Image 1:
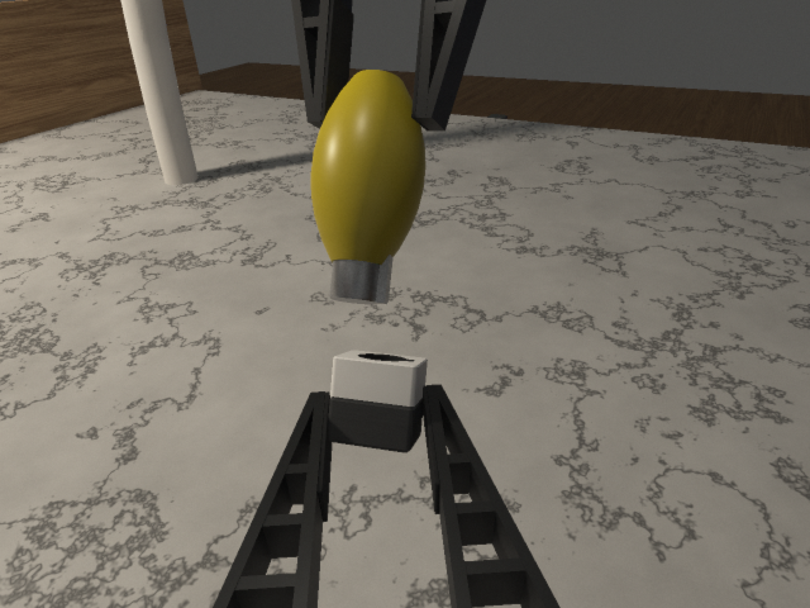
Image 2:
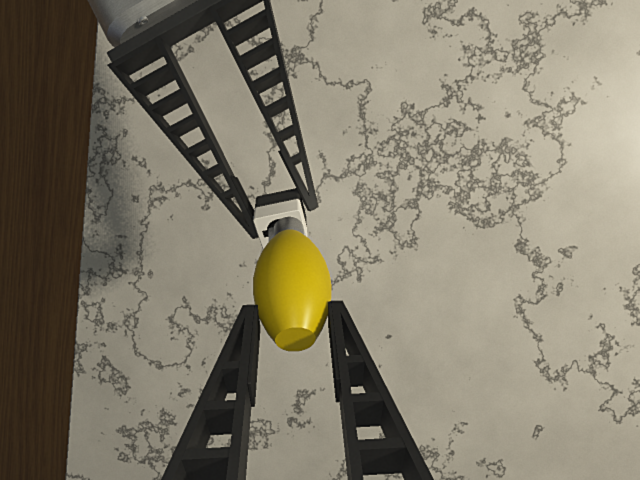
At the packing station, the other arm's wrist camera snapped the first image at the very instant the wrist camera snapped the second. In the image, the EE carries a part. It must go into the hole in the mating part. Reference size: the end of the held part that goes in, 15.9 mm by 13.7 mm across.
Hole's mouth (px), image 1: (382, 357)
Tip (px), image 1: (354, 301)
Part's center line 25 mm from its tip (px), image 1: (364, 211)
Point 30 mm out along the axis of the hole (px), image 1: (391, 253)
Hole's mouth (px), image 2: (280, 230)
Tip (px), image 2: (288, 227)
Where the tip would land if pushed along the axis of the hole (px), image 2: (288, 210)
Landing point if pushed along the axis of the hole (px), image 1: (349, 359)
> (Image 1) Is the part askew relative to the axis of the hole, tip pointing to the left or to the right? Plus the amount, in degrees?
1 deg left
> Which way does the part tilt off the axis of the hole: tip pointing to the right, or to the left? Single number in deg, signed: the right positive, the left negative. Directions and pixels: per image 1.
-1
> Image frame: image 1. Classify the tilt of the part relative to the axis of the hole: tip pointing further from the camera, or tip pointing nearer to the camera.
Nearer
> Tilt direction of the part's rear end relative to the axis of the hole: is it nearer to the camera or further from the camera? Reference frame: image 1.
Further
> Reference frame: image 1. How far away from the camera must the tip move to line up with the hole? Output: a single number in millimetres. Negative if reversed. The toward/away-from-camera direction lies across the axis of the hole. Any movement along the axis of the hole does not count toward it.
8.9
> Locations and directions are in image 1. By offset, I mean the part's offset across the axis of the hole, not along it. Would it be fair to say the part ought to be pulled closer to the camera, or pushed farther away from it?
pushed
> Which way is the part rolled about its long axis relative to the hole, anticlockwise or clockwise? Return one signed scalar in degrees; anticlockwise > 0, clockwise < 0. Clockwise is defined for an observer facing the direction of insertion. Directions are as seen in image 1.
-3
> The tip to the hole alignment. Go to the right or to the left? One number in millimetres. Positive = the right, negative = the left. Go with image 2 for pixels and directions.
-3.7
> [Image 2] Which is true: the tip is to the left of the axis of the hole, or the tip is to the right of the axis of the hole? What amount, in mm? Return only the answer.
3.7 mm right
